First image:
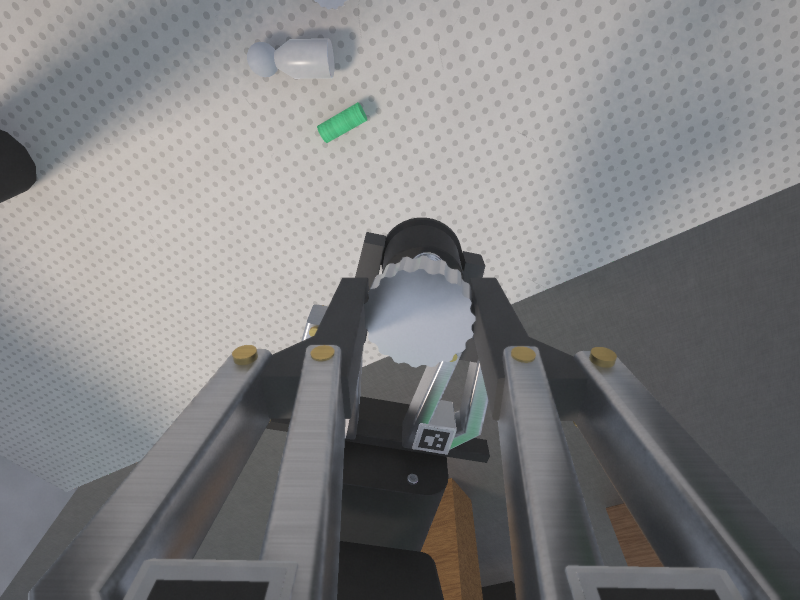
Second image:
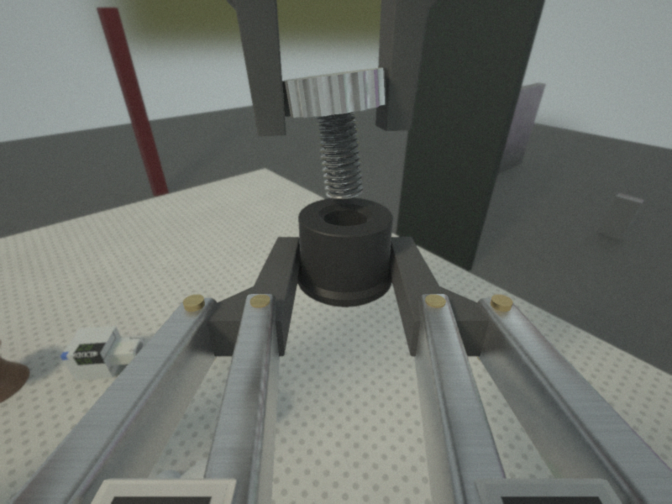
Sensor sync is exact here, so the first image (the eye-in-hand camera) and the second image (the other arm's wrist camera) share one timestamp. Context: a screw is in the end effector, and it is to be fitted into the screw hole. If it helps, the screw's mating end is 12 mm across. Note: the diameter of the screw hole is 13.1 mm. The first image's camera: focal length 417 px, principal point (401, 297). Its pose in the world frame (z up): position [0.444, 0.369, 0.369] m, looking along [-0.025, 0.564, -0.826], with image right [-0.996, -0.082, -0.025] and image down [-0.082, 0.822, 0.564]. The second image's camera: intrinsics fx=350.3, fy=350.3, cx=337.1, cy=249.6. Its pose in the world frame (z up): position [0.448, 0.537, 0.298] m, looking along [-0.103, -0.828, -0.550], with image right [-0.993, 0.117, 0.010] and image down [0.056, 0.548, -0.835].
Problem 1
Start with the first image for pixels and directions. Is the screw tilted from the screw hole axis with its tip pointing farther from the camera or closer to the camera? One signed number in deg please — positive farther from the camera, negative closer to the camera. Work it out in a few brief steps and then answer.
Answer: If it were straight, the screw would be seen about 27° from end-on
It's seen about 24° from end-on
Its tail end leans 27 - 24 = 3° closer to the camera, so its tip points farther from the camera
Answer: 3

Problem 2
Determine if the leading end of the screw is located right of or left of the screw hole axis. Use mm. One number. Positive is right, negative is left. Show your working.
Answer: Tip at (427, 268), screw hole at (422, 284)
Gap along the axis ≈ 3.5 mm
Pushed straight in, it lands at (427, 263)
Its miss has a component of 6.1 px right
Scale that way ≈ 2.99 px/mm
Offset = 6.1 / 2.99 = 2.0 mm
Answer: 2.0

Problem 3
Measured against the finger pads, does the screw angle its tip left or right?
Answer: right

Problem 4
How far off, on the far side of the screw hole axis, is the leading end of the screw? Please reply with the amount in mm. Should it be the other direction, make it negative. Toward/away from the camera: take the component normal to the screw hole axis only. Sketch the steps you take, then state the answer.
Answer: The first image: tip at (427, 268), screw hole at (422, 284)
The second image: tip at (344, 193), screw hole at (345, 214)
Let g be the gap along the axis, d the offset away from the first image's camera, and s the offset to the right in the first image
s ≈ 2.0 mm
In the first image it looks -4.9 mm out along the axis: 0.48 g + 0.88 d - 0.01 s = -4.9
In the second image it looks 6.4 mm out along the axis: 0.91 g - 0.39 d + 0.12 s = 6.4
Solving: g = 3.6 mm, d = -7.5 mm
Answer: -7.5
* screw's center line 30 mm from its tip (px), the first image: (418, 314)
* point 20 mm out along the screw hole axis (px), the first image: (423, 316)
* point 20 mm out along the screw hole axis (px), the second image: (346, 146)
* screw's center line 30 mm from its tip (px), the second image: (333, 89)
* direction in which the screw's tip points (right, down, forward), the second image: [0.12, 0.88, 0.46]
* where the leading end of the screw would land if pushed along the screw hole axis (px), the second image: (344, 204)

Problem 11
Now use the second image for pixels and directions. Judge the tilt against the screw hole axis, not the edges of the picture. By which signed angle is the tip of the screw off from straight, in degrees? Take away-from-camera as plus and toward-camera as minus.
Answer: -2°

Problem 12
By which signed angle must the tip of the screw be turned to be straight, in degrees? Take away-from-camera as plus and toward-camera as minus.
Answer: +2°
